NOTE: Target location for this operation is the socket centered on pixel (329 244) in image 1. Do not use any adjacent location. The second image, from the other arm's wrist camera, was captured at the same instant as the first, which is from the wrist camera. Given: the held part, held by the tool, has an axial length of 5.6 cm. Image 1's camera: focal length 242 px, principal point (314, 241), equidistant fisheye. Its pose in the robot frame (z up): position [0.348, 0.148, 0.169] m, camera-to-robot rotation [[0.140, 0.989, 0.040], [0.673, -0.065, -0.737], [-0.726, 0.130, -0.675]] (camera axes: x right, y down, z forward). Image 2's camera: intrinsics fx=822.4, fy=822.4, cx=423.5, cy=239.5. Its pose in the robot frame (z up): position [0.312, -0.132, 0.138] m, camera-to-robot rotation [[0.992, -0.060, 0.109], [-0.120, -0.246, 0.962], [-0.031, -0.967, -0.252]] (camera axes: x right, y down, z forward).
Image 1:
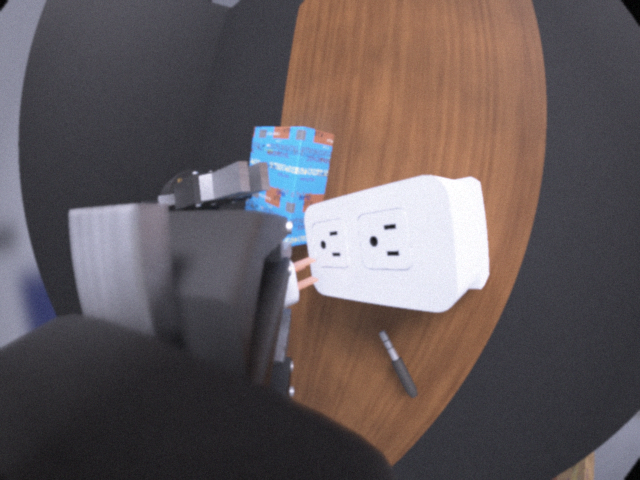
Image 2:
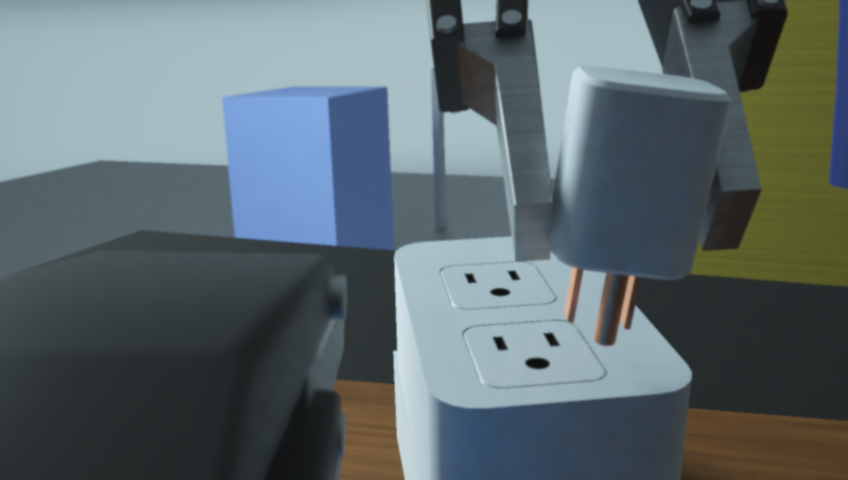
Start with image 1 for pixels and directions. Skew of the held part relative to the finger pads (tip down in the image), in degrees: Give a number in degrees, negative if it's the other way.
-11

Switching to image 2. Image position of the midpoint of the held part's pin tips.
(599, 330)

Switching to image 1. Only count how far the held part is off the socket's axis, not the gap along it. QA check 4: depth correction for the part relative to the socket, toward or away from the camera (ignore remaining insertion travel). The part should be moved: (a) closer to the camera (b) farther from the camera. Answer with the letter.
a

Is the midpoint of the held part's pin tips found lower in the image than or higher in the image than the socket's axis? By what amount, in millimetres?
lower, 11 mm

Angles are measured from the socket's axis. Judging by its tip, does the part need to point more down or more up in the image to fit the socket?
down

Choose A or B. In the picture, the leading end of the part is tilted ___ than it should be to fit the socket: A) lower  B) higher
B

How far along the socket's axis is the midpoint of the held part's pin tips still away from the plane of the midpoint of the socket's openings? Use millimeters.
10 mm

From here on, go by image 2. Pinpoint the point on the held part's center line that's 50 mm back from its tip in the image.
(644, 106)

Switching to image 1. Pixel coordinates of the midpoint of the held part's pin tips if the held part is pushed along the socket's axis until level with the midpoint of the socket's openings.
(321, 264)

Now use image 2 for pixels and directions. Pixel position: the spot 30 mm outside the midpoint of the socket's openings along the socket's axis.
(534, 231)

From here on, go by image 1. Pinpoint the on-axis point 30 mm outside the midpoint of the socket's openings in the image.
(287, 252)

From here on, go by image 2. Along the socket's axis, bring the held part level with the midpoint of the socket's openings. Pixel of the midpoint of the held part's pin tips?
(597, 369)

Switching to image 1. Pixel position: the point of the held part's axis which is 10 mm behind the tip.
(296, 272)

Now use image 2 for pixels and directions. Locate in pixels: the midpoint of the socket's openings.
(531, 351)

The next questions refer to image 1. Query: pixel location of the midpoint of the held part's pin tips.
(309, 267)

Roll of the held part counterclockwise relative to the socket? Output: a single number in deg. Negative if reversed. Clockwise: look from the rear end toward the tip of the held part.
-10

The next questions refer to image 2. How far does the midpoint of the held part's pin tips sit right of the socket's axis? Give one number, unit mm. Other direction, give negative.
+15

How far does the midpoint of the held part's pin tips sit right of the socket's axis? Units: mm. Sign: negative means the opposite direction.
+15
